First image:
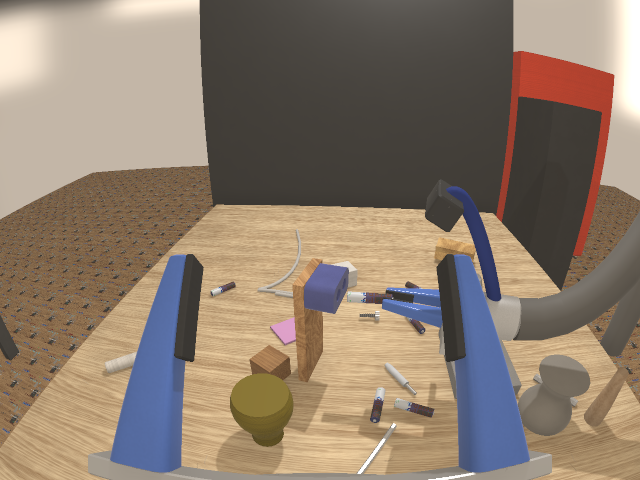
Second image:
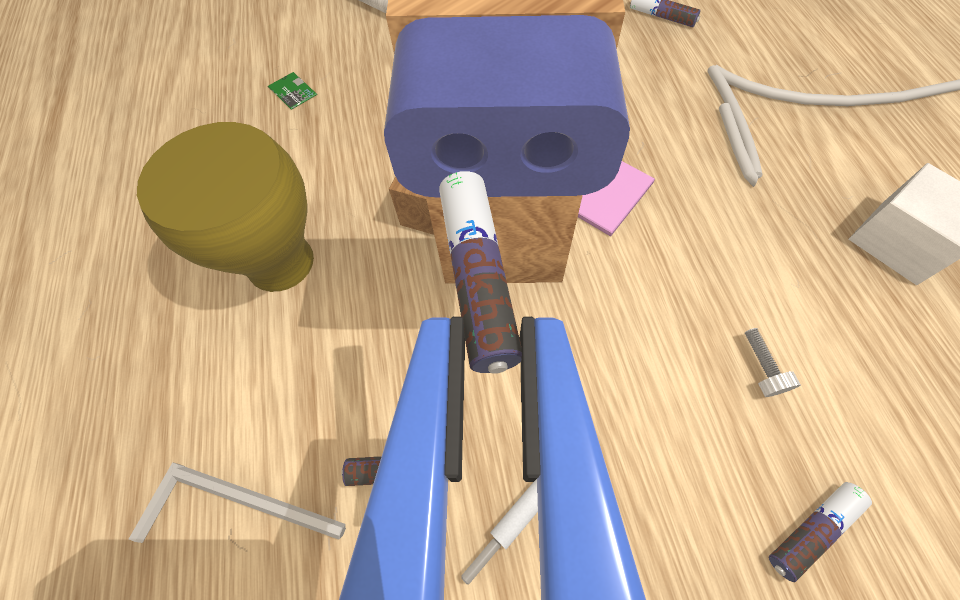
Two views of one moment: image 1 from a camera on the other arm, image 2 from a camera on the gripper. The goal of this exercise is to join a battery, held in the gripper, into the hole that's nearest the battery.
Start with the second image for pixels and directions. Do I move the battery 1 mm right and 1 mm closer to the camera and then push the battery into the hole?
Not yet. That move goes the wrong way. Tilt the battery's tail end 10 degrees left, pivoting on its tip. Move the battery 1 mm left and 1 mm closer to the camera. Then push it straight in.
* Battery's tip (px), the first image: [347, 296]
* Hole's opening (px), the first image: [338, 295]
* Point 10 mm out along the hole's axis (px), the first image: [348, 296]
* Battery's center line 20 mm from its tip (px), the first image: [367, 298]
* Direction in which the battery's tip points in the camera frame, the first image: [-0.99, -0.05, 0.14]
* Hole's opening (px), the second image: [459, 154]
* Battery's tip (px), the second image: [461, 185]
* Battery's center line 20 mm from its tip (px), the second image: [476, 258]
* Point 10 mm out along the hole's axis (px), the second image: [458, 187]
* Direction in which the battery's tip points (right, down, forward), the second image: [-0.18, -0.88, 0.45]
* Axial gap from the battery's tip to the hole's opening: 9 mm
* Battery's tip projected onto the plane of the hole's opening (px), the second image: [462, 156]
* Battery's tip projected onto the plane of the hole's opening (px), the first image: [338, 295]

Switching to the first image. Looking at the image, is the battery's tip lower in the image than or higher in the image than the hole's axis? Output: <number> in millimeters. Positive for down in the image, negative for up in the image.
0
